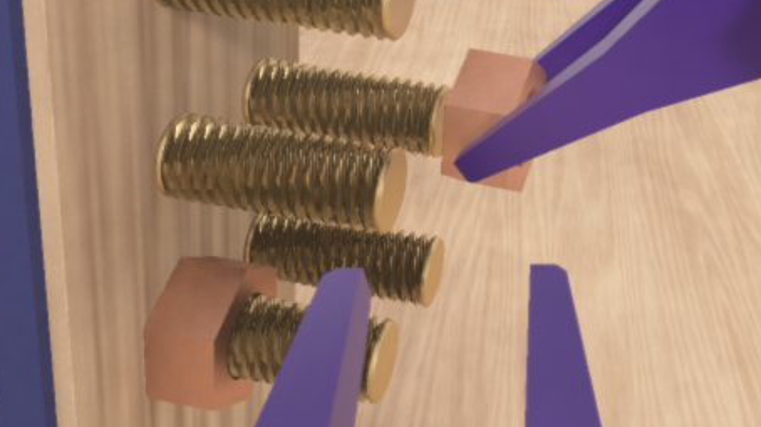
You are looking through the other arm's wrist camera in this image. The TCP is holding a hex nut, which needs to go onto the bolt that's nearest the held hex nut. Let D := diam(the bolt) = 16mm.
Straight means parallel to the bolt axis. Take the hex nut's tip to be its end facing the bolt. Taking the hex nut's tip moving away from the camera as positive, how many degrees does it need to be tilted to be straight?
-4°

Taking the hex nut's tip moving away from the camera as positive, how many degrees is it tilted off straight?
4°

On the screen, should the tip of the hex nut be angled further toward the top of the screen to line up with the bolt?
No

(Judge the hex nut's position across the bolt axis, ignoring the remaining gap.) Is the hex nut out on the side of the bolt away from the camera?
No

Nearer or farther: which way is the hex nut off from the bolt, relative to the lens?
Nearer

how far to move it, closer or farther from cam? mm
farther, 3.6 mm

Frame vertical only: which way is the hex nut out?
Toward the top

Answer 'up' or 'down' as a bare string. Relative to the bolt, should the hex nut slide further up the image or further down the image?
down
